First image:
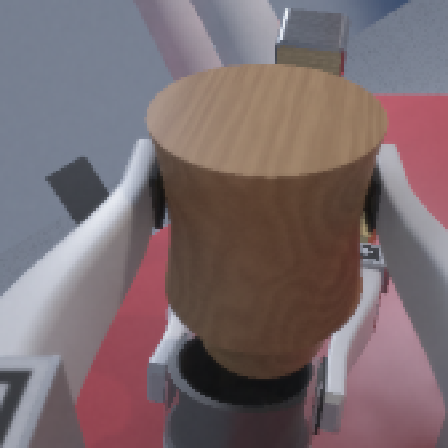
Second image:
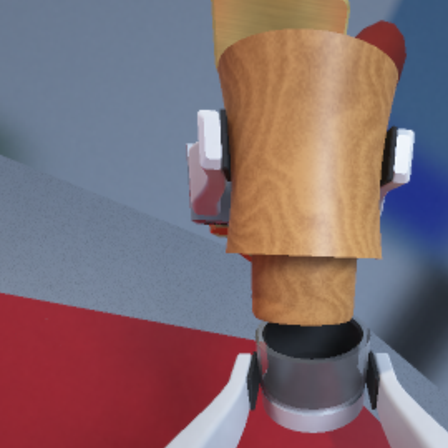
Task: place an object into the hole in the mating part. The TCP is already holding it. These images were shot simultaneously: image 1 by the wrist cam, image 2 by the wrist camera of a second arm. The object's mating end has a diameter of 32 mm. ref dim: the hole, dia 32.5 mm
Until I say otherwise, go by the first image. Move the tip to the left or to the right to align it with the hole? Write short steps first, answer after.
Tip at (263, 328), hole at (245, 362)
Gap along the axis ≈ 7.7 mm
Pushed straight in, it lands at (260, 354)
Its miss has a component of 13.6 px to the right
Scale that way ≈ 3.91 px/mm
Offset = 13.6 / 3.91 = 3.5 mm
Answer: Left
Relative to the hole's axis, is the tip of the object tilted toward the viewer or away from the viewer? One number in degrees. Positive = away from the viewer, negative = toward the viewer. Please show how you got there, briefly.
If it were straight, the object would be seen about 60° from end-on
It's seen about 42° from end-on
Its back end leans 60 - 42 = 18° toward the viewer, so its tip points away from the viewer
Answer: +18
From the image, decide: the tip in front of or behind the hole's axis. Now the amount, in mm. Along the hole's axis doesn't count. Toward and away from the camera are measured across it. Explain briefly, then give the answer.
The first image: tip at (263, 328), hole at (245, 362)
The second image: tip at (303, 316), hole at (312, 331)
Let g be the gap along the axis, d the offset away from the first image's camera, and s the offset to the right in the first image
s ≈ 3.5 mm
In the first image it looks 8.5 mm out along the axis: 0.83 g + 0.55 d - 0.01 s = 8.5
In the second image it looks 4.7 mm out along the axis: 0.87 g - 0.48 d - 0.05 s = 4.7
Solving: g = 7.7 mm, d = 3.9 mm
Answer: 3.9 mm behind
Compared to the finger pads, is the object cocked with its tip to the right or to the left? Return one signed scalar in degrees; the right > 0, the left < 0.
0
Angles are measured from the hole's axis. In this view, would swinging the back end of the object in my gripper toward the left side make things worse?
Yes
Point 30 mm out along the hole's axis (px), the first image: (257, 253)
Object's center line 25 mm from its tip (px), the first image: (264, 254)
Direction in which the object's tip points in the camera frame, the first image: [-0.03, 0.82, 0.57]
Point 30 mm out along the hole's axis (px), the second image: (312, 240)
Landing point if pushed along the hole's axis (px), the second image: (303, 337)
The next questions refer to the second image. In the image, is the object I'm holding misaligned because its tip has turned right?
No
